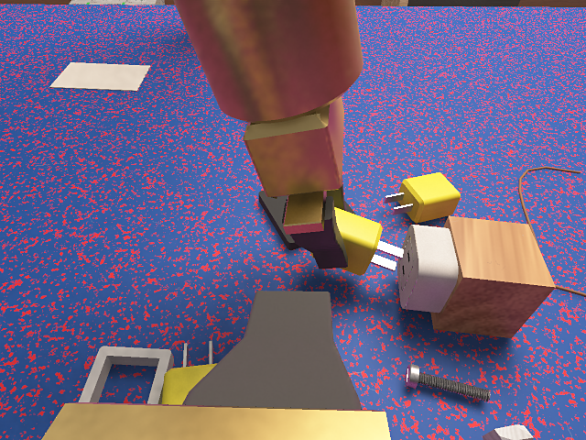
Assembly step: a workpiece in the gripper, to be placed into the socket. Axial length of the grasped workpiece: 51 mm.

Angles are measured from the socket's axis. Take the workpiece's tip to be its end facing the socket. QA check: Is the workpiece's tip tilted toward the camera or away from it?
The tip is tilted 4° toward the camera.
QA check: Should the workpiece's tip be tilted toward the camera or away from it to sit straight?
The tip should be tilted 4° away from the camera.
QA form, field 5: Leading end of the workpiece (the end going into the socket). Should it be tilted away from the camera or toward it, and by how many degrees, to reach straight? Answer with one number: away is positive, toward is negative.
4°
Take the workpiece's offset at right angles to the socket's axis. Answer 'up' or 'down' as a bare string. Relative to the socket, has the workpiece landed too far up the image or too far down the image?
up
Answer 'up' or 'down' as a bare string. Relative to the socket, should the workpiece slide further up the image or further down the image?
down
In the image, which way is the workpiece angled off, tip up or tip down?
Tip down
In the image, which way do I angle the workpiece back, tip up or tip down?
Tip up
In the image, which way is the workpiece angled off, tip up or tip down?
Tip down
